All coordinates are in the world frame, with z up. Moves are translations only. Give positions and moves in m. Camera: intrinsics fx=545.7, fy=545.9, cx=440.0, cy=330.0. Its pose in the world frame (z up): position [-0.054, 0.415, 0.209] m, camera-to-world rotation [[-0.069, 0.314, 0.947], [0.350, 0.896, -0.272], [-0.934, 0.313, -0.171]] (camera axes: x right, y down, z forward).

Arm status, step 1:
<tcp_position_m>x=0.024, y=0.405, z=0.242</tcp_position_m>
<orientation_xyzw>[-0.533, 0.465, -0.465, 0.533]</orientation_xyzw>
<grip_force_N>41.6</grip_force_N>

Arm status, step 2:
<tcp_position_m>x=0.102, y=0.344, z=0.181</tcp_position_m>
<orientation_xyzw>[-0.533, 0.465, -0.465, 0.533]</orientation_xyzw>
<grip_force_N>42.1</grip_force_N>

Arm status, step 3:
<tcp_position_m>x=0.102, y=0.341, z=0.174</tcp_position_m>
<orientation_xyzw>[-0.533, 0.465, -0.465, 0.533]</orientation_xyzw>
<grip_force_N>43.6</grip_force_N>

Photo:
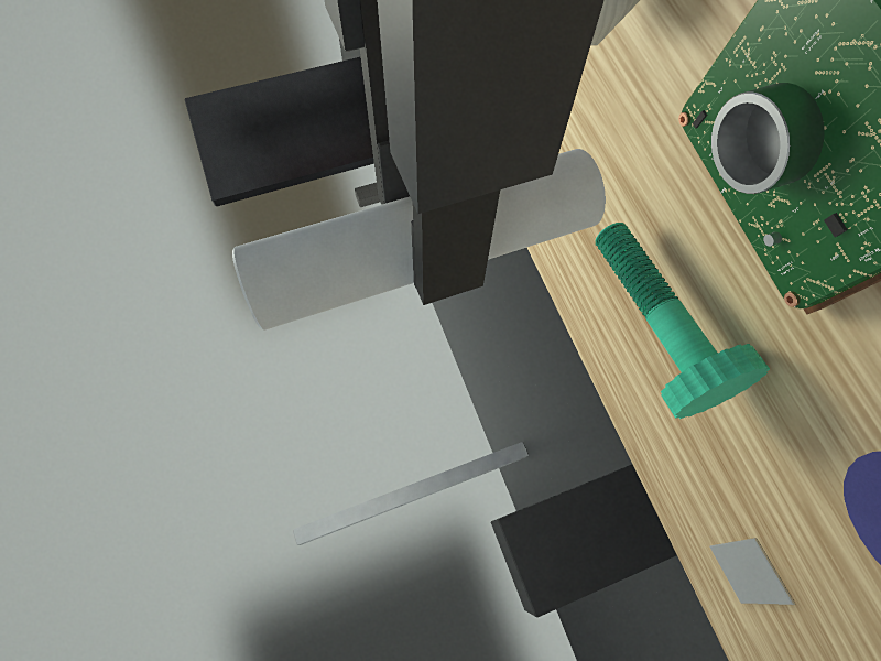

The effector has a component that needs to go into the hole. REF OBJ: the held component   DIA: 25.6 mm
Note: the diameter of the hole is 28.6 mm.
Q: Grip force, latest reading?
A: 43.6 N

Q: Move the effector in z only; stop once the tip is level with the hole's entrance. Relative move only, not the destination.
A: x=0.000, y=0.000, z=-0.066
